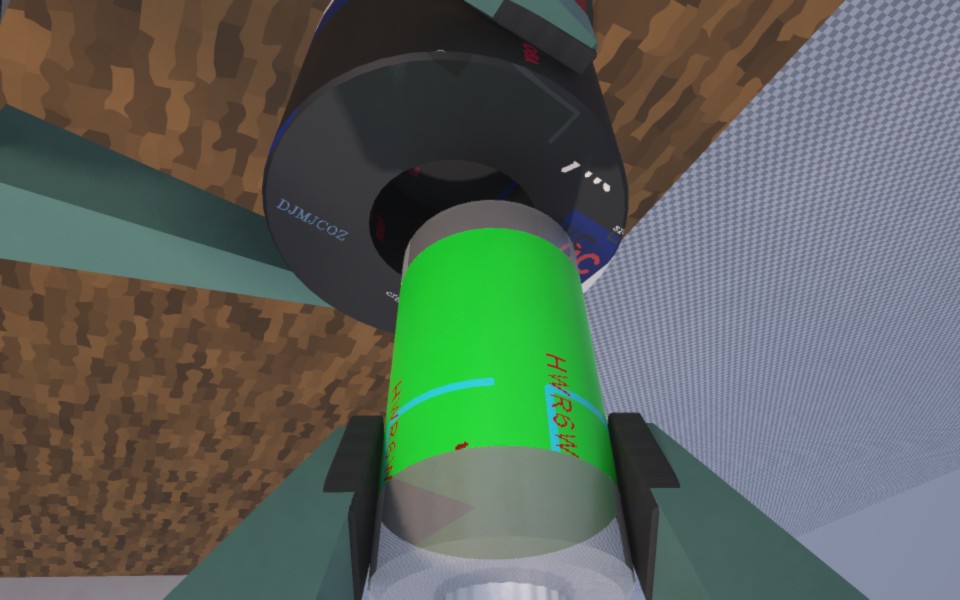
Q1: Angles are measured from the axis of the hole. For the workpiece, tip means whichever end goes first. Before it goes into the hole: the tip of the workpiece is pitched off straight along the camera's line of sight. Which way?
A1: Away from the lens
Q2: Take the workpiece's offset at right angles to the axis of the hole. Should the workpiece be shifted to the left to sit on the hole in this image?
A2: Yes
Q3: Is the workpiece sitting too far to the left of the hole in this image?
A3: No
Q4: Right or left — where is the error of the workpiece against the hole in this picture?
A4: Right
